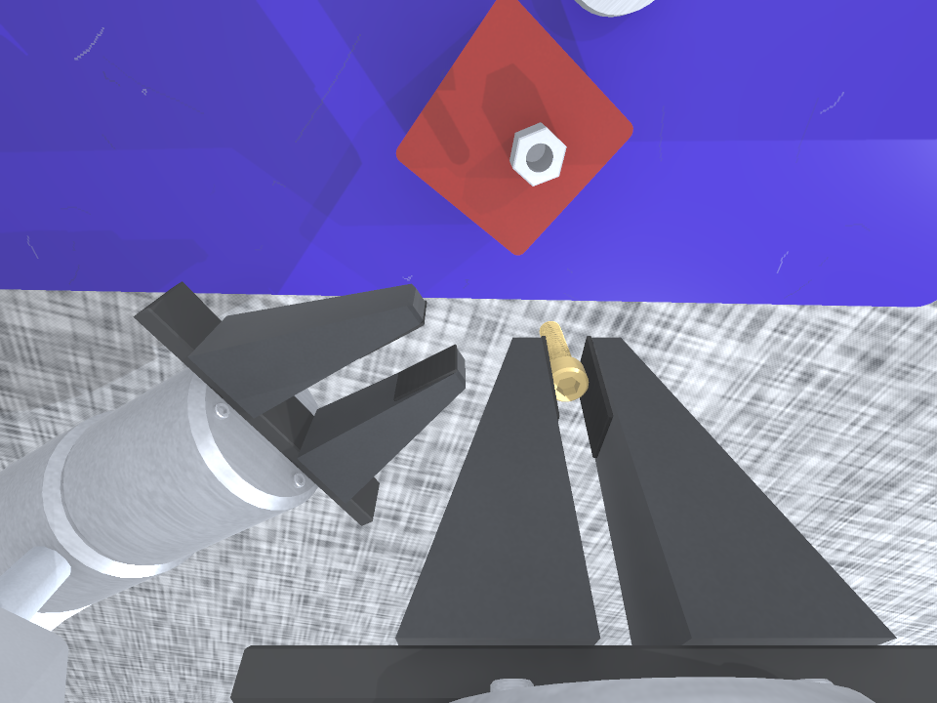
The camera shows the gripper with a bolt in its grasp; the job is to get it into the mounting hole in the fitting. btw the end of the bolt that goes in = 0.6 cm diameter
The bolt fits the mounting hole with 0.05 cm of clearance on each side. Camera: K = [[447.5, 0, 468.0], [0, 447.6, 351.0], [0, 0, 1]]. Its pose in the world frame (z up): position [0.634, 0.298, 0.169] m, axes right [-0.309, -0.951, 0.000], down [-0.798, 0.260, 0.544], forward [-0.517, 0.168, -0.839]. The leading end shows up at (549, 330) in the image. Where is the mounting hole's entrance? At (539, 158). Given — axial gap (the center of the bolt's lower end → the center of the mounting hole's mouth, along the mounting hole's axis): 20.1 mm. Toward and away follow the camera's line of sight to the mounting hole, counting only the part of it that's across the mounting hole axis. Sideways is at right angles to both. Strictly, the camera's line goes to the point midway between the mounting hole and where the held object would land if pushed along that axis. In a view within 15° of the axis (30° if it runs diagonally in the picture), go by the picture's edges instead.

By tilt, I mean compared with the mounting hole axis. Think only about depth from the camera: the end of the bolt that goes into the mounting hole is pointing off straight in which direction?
Away from the camera

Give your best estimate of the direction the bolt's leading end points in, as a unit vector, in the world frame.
[-0.04, 0.01, -1.00]

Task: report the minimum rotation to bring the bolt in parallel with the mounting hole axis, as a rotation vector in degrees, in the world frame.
[0, -2, 0]

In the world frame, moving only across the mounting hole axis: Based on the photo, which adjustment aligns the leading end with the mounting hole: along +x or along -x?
+x

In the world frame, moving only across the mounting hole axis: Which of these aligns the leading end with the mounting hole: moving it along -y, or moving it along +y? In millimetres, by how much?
-y, 9 mm

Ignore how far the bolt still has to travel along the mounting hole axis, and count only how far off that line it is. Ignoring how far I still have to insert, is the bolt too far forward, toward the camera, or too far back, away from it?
It's too far back.

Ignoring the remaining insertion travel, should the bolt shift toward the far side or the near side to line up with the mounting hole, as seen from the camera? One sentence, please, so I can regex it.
It should shift toward the near side.
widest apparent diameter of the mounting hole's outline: 30 px
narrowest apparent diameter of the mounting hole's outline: 26 px
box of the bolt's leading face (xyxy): [539, 320, 560, 339]
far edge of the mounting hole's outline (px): (544, 170)
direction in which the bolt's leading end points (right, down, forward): [0.00, -0.51, 0.86]
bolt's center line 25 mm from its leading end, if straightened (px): (566, 386)
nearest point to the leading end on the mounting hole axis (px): (551, 174)
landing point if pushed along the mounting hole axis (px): (540, 297)
